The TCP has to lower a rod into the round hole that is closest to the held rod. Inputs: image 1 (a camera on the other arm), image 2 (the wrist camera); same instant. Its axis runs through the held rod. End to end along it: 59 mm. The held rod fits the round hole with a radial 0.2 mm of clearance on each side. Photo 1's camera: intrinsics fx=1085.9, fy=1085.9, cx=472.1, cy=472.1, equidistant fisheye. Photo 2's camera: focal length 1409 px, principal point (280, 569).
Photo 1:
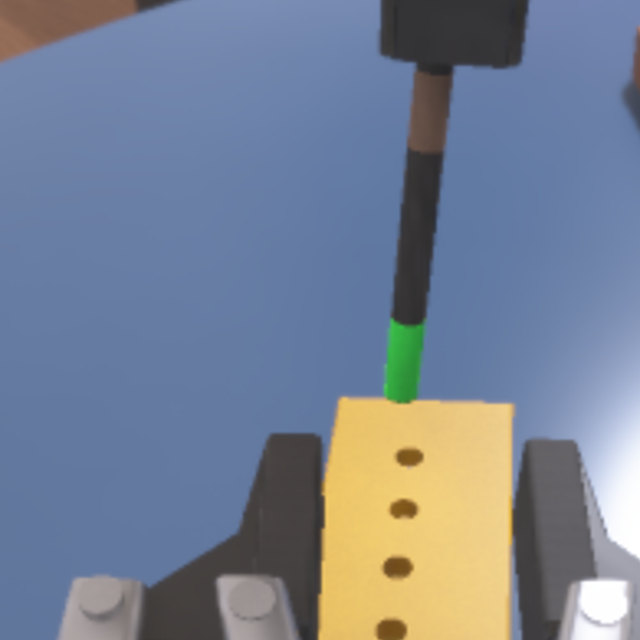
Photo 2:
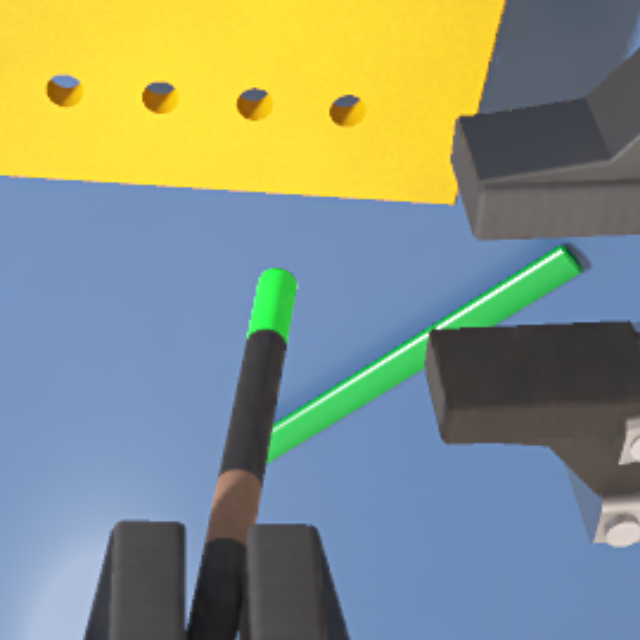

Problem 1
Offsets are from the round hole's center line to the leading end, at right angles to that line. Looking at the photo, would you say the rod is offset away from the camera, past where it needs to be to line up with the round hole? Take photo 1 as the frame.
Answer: No

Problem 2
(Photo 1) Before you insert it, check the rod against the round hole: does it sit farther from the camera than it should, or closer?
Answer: Closer

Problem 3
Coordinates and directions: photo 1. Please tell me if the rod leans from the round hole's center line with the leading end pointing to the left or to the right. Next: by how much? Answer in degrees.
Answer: 6° left

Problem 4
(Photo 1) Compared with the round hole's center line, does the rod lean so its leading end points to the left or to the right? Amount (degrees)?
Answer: 6° left

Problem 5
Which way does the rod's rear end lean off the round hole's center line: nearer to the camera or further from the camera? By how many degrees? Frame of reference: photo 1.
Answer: 8° further

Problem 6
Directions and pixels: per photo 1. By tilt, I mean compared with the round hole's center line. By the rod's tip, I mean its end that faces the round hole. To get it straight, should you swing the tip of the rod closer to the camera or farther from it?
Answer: farther
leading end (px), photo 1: (400, 394)
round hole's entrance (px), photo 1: (397, 567)
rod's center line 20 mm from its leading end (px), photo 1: (414, 256)
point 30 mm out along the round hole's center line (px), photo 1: (391, 427)
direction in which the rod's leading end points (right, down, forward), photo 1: [-0.12, 0.80, 0.59]
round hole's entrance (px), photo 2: (254, 104)
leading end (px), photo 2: (277, 284)
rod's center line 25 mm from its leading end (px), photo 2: (251, 425)
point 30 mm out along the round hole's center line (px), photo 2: (262, 253)
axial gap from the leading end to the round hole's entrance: 37.4 mm
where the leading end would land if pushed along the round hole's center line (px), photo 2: (266, 94)
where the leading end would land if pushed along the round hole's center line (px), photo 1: (407, 574)
